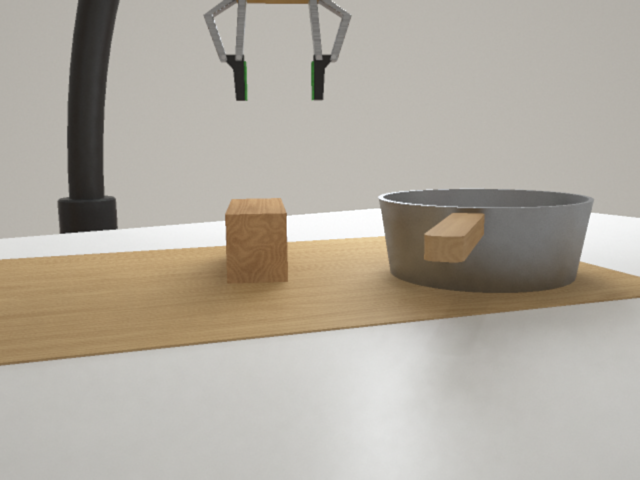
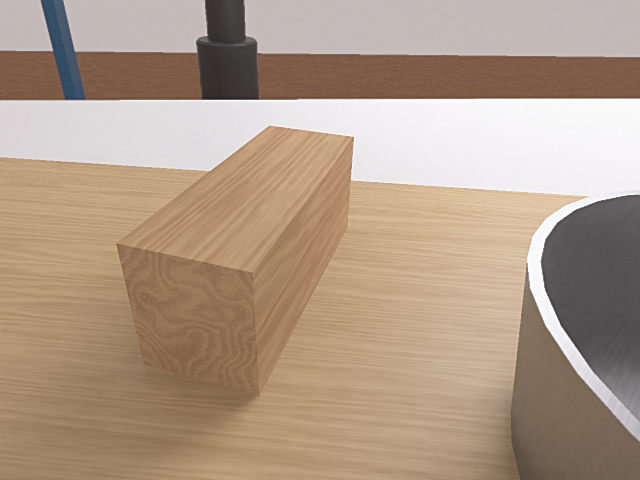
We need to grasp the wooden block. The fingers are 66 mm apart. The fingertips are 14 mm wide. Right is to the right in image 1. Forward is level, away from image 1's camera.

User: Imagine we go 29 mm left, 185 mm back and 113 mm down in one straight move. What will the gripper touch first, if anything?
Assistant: The wooden block
